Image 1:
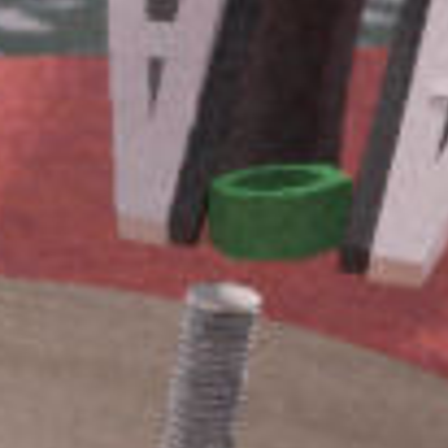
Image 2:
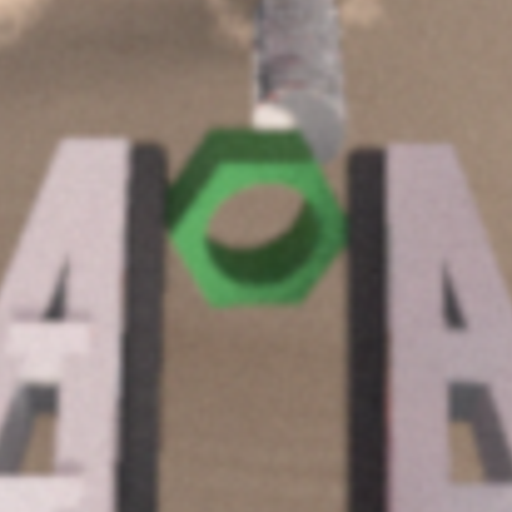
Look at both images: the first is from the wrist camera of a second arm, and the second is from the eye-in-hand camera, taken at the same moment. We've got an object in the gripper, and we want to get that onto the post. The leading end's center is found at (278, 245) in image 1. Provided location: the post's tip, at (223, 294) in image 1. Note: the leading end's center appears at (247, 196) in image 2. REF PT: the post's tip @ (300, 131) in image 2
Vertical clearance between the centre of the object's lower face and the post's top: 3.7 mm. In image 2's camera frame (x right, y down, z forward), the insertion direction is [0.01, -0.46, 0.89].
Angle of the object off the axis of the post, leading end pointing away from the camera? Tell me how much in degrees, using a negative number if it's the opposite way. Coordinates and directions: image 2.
-0.8
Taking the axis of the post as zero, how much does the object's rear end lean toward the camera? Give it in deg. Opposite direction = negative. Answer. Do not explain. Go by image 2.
-0.8
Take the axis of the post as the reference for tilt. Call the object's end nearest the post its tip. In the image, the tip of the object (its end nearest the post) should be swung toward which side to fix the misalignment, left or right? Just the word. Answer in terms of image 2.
right
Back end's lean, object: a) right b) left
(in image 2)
a
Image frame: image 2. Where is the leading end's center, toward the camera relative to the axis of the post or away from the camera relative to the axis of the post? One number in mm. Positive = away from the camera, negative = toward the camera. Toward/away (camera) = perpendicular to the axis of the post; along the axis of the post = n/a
+3
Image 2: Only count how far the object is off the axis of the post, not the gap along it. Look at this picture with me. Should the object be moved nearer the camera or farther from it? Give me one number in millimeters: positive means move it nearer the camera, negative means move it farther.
+3 mm
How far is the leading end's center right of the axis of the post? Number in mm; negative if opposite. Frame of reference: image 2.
-3
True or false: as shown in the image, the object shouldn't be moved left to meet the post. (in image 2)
True
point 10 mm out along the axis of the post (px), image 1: (246, 167)
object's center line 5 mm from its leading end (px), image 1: (278, 181)
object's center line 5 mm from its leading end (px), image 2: (262, 235)
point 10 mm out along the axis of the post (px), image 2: (302, 205)
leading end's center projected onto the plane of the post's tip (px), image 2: (248, 169)
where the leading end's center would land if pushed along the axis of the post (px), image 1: (270, 291)
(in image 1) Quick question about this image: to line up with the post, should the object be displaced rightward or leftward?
It should be displaced leftward.
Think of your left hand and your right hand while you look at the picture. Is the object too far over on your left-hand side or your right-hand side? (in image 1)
It's too far over on the right-hand side.
